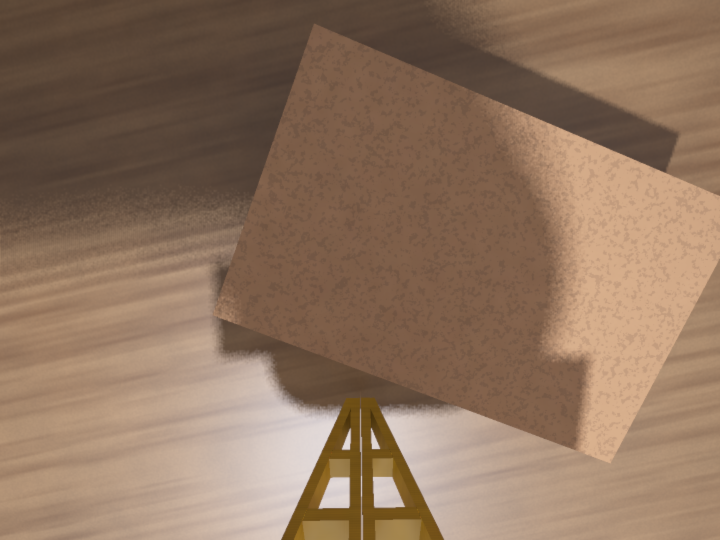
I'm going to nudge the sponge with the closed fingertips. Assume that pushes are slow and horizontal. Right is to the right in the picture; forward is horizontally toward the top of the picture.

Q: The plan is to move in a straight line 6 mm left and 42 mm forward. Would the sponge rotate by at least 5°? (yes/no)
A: yes

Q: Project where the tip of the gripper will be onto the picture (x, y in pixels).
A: [340, 275]

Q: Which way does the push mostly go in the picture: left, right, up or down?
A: up

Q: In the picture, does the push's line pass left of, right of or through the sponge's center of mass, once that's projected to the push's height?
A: Left of it

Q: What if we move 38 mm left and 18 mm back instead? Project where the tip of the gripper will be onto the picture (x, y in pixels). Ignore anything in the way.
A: [241, 459]

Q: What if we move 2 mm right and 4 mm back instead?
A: [365, 419]
